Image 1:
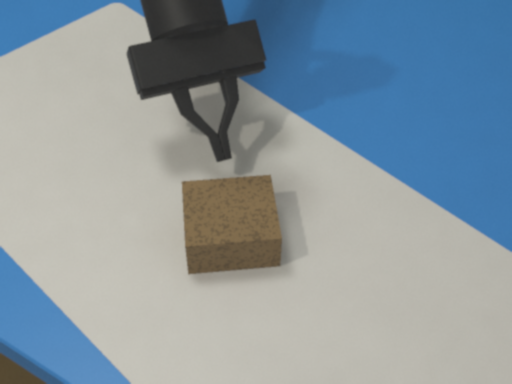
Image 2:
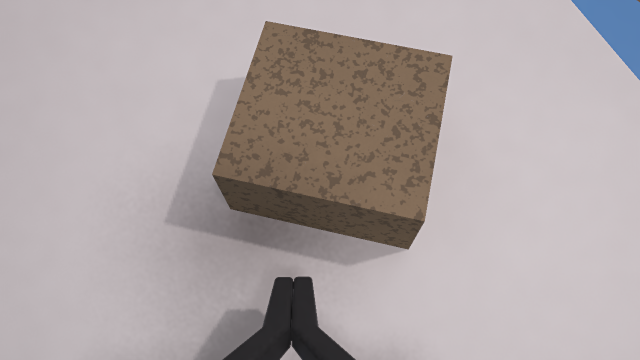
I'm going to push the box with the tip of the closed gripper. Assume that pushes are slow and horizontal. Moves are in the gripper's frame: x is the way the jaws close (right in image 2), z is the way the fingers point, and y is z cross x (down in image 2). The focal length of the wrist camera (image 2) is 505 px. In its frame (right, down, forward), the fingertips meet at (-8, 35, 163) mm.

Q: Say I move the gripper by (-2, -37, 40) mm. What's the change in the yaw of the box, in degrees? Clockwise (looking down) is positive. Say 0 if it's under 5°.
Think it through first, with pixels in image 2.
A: The push goes from (293, 288) to (287, 138).
In image 2, it goes mostly up.
The center of mass is at (337, 135). Projected to the push's height, it's at (337, 124).
The push's line passes left of the center of mass.
Pushing up, left of the center of mass, turns it clockwise.
Answer: 19
